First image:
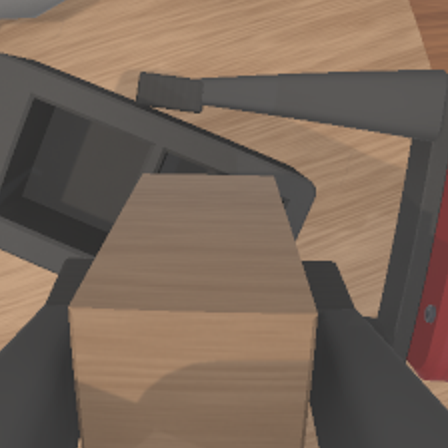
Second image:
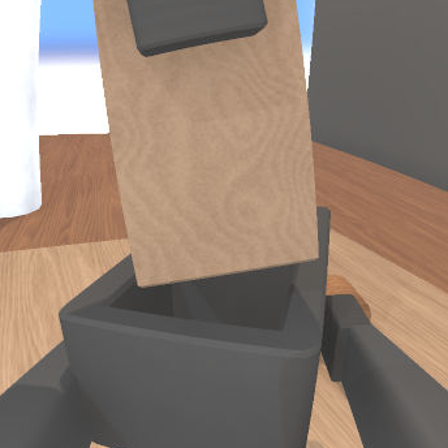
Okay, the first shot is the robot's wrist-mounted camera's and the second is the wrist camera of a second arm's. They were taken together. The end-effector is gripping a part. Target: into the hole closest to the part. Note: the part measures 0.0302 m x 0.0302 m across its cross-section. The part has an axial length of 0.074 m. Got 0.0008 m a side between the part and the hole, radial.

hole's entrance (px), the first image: (200,235)
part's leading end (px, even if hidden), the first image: (207,235)
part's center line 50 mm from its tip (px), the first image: (198,333)
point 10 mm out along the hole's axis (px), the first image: (200,244)
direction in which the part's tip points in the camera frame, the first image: [0.03, -0.25, 0.97]
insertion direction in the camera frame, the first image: [-0.01, -0.14, 0.99]
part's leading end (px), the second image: (220,246)
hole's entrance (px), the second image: (211,278)
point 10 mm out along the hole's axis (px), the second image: (211,232)
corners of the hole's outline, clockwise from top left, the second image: (106,303), (169,246), (296,257), (277,327)
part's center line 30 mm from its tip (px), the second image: (200,92)
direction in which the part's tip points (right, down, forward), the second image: [0.12, 0.94, 0.32]
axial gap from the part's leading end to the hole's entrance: 8 mm
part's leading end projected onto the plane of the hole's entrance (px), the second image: (220,281)
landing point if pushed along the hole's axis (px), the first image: (207,229)
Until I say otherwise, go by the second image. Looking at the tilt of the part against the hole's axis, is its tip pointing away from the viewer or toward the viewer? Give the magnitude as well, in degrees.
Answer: toward, 1.3°
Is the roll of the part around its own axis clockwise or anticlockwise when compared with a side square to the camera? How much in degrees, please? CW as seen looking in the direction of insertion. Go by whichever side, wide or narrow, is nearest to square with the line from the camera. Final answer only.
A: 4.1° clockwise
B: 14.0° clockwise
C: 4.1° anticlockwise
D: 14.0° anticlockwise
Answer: C
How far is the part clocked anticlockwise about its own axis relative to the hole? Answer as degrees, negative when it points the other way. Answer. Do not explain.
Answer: +22.1
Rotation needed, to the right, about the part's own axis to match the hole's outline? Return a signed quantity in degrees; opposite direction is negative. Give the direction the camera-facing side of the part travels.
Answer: -22.1
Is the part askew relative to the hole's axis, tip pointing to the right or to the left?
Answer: right
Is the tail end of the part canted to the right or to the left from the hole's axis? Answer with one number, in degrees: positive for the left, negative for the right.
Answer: +6.4
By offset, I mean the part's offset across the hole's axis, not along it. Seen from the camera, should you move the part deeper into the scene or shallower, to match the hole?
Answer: Deeper
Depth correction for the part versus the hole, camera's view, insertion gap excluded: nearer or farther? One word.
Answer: farther
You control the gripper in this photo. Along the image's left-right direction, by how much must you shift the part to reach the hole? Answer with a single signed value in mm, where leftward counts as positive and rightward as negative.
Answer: +2 mm
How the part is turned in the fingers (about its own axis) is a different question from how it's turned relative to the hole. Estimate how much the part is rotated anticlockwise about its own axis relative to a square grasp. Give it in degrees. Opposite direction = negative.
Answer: +0.1
